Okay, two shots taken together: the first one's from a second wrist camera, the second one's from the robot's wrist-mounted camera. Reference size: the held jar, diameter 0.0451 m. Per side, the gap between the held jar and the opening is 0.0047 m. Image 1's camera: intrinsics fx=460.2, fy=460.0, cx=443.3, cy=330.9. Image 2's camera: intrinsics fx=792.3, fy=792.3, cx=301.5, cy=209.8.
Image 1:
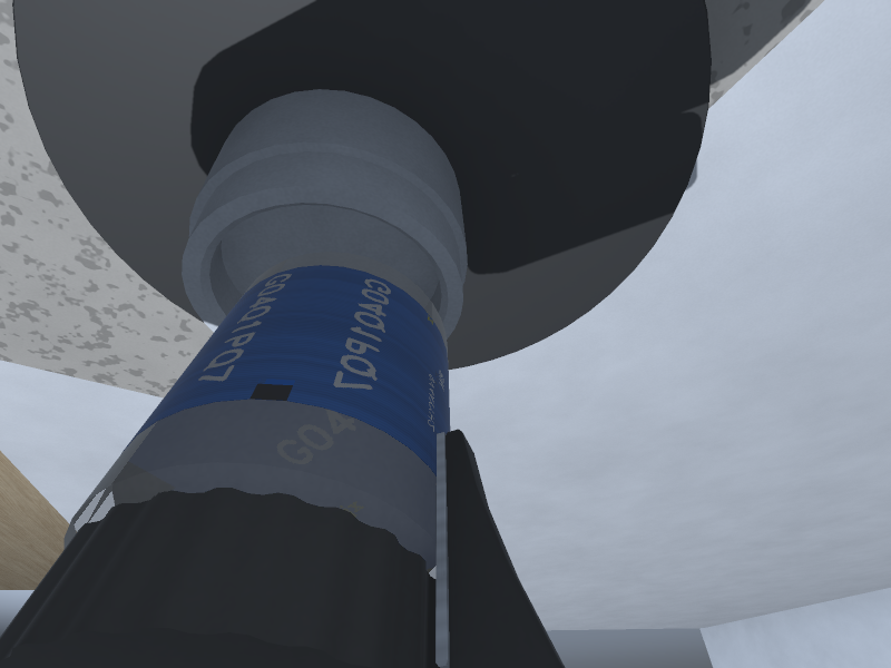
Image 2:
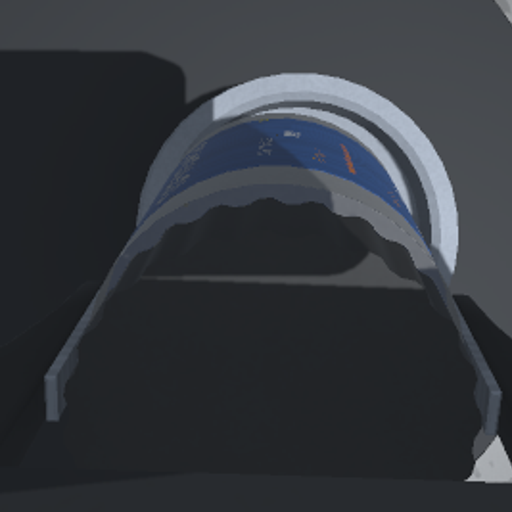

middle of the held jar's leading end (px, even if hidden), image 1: (344, 344)
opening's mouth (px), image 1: (329, 304)
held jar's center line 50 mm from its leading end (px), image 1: (276, 564)
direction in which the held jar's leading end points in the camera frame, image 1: [-0.01, -0.54, 0.84]
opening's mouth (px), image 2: (302, 232)
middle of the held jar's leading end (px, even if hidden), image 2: (280, 232)
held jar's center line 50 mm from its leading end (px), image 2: (276, 354)
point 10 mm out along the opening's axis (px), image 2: (308, 232)
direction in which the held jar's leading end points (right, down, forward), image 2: [-0.01, -0.27, 0.96]
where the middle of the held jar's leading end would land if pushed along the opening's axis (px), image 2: (274, 232)
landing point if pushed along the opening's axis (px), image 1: (349, 296)

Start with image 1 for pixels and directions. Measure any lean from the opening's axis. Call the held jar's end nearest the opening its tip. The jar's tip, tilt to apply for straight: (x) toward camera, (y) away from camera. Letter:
x

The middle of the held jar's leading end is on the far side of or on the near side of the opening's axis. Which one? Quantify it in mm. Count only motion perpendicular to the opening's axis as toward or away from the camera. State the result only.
near side, 3.6 mm

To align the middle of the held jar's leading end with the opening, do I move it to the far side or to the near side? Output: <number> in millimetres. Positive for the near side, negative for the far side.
-3.6

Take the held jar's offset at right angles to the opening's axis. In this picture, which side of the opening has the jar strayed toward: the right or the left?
It has strayed toward the right.

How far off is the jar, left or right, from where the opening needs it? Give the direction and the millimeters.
4.4 mm right

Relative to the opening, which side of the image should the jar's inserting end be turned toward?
Left

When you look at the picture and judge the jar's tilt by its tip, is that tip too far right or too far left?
The tip is too far right.

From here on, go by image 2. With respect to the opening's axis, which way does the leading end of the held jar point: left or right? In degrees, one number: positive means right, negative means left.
+5.2
